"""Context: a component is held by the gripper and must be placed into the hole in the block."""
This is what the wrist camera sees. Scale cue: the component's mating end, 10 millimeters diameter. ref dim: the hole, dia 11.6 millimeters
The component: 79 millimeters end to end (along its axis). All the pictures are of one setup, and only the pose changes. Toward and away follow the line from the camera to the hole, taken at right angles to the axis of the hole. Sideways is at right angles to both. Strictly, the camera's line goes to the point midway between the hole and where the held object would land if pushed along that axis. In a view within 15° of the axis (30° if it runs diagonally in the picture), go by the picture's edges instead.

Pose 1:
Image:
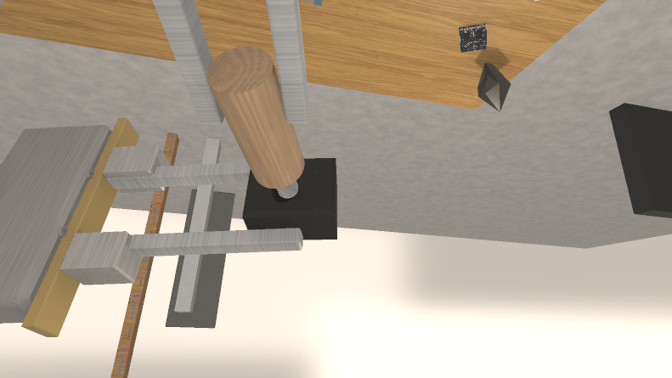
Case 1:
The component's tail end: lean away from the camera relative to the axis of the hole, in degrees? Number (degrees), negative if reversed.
-2
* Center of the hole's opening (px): (283, 192)
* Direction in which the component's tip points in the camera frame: [0.08, 0.59, 0.80]

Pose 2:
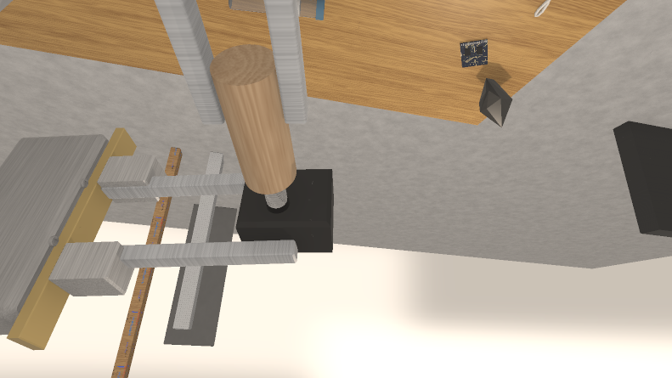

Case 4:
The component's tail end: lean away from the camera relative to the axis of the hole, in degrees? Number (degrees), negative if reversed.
0
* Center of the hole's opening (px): (277, 203)
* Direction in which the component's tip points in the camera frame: [0.01, 0.67, 0.74]

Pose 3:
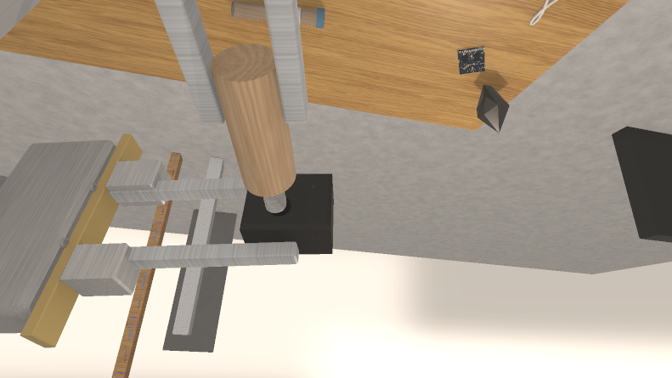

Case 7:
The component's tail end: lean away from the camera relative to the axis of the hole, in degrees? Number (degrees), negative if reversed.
2
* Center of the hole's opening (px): (280, 206)
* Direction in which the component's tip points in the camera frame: [0.00, 0.70, 0.71]

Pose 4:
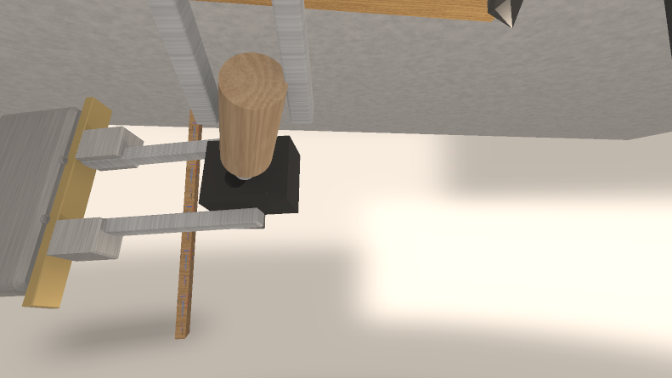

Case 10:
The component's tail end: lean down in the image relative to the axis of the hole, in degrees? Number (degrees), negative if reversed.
0
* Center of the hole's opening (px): (235, 176)
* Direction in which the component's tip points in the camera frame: [-0.26, 0.43, 0.87]

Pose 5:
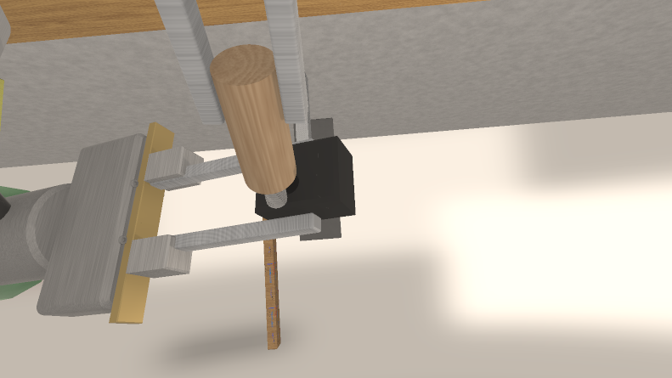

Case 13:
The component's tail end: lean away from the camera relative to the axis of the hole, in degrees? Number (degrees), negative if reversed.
-4
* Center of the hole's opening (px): (287, 183)
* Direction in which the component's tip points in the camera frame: [0.01, 0.67, 0.74]

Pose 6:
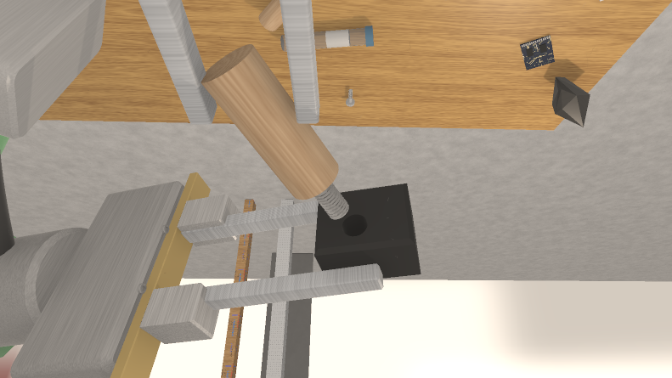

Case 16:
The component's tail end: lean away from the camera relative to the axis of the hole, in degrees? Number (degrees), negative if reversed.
12
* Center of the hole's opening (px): (354, 225)
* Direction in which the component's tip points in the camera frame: [0.47, 0.72, 0.51]
